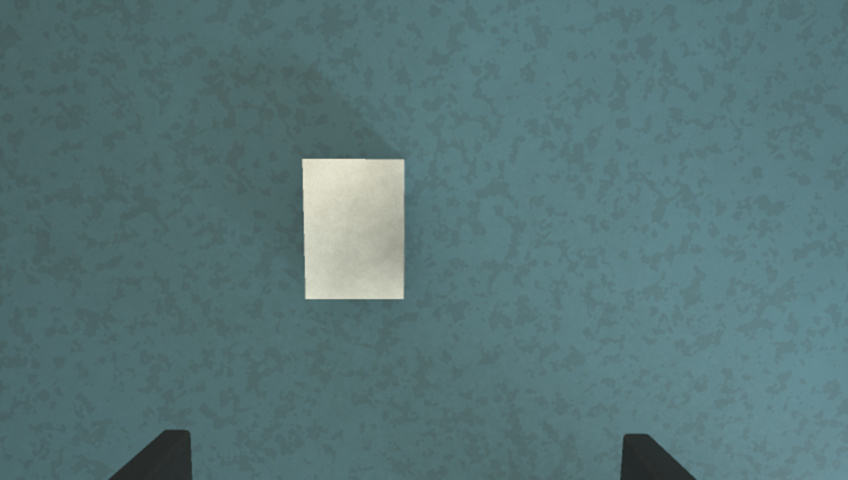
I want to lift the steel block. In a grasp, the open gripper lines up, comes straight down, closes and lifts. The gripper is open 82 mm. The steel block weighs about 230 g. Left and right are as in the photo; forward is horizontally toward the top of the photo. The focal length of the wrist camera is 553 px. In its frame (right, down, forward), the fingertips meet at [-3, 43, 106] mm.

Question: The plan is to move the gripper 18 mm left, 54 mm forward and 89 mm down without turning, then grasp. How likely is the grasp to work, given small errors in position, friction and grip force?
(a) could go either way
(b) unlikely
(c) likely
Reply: c
